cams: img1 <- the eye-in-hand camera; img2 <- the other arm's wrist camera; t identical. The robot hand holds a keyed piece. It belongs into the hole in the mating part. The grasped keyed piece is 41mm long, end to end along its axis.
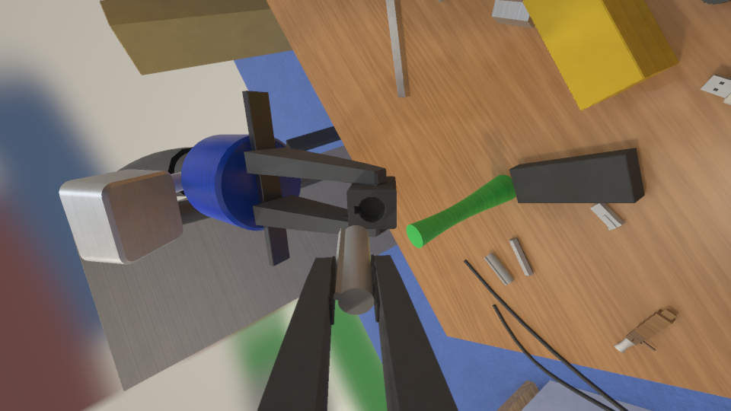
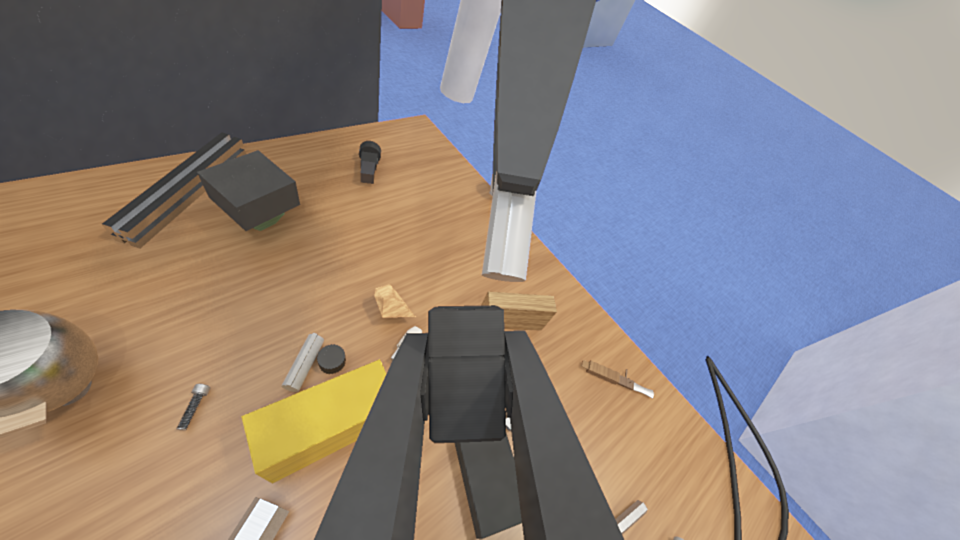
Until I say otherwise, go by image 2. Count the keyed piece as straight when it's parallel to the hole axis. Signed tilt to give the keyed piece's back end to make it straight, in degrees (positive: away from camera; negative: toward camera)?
-7°

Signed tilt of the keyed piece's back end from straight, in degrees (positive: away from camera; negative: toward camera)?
+7°

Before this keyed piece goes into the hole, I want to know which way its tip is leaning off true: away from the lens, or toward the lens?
Toward the lens

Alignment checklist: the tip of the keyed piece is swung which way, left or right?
left

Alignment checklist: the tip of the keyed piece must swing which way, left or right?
right

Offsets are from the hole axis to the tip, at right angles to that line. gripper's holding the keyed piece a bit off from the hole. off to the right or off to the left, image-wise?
to the right

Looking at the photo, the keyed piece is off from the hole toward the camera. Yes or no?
Yes

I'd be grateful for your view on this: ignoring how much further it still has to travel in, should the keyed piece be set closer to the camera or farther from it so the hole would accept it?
farther
